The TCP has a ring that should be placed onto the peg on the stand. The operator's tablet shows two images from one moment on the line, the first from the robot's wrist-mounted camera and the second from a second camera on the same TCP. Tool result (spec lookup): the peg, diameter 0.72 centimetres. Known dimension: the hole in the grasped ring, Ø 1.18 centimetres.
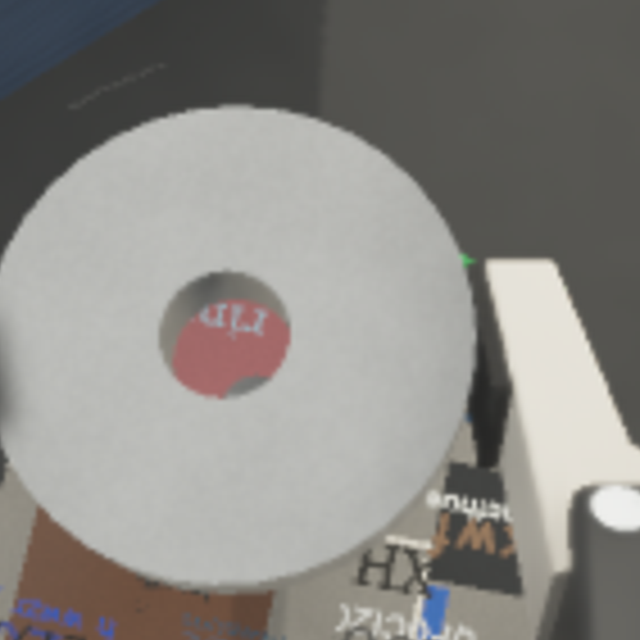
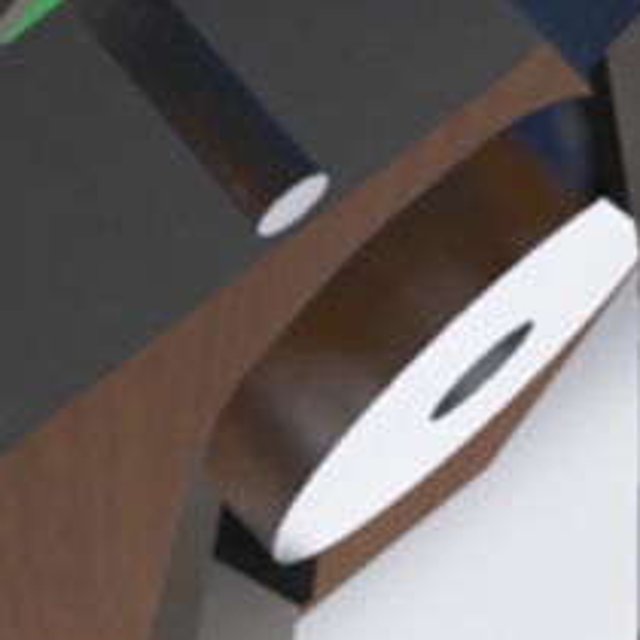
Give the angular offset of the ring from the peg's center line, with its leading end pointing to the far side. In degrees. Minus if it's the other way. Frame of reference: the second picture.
+1.8

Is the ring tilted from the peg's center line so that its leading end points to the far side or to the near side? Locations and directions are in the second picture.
Far side

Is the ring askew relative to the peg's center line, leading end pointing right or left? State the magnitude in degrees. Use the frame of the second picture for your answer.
3.1° left

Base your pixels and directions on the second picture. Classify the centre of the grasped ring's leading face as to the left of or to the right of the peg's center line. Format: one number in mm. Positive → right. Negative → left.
+2.4

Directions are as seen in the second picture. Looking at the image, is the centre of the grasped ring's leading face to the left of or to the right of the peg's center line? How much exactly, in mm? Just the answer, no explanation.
2.4 mm right

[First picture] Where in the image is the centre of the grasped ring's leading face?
[234, 359]

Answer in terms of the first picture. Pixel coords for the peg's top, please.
[256, 409]

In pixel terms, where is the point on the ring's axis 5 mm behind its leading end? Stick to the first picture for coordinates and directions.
[228, 344]

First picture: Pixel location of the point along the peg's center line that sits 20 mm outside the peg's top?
[248, 357]

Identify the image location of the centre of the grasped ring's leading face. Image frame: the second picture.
[410, 296]

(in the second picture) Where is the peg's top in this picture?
[293, 205]

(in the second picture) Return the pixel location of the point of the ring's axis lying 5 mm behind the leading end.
[452, 339]

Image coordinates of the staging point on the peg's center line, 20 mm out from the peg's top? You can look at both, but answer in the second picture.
[449, 387]

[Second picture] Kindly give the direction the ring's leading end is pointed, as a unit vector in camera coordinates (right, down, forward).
[-0.67, -0.70, 0.26]

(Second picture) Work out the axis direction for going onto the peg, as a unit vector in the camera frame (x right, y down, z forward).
[-0.64, -0.74, 0.23]

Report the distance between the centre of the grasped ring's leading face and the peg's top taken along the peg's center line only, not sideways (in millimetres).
12.1

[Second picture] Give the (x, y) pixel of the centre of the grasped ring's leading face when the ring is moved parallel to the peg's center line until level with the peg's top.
[317, 189]

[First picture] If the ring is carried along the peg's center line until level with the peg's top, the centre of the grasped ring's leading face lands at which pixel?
[240, 390]

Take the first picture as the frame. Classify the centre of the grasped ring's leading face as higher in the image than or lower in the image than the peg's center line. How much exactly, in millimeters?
2.0 mm higher

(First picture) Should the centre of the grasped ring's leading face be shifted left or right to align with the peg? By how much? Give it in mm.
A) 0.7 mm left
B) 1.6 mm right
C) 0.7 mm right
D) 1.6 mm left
B

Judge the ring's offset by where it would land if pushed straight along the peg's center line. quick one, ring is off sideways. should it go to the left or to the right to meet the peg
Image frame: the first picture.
to the right
